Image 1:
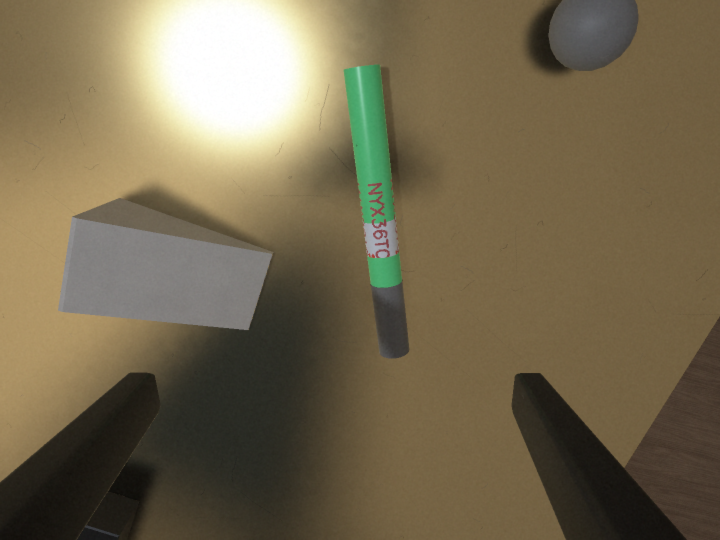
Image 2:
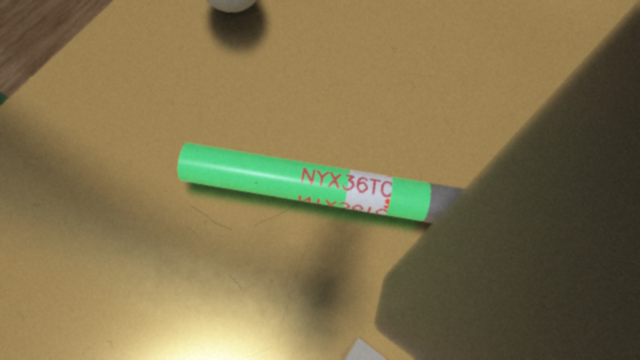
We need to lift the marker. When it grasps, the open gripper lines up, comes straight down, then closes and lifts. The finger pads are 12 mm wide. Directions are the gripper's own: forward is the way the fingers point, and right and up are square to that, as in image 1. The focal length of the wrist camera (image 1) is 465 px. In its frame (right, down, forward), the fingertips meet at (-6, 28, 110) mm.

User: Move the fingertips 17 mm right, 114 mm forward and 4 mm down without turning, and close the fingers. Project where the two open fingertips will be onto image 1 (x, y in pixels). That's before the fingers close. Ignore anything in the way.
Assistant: (300, 254) and (480, 253)

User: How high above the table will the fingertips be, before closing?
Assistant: 19 mm

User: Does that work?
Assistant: No

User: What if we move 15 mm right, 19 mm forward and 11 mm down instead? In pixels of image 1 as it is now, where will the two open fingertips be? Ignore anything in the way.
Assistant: (245, 383) and (543, 383)

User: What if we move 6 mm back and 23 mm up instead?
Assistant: (127, 313) and (531, 312)

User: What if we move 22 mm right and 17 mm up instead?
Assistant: (240, 324) and (621, 323)
